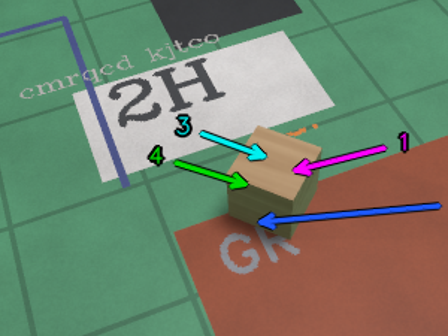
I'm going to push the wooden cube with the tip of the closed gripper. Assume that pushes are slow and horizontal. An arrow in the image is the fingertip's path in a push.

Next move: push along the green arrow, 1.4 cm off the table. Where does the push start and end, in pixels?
From (176, 162) to (244, 184)

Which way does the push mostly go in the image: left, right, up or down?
right

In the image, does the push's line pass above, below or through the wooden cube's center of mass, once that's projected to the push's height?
Below it

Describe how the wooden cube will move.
It slides, and turns counterclockwise by about 25° (seen from above).
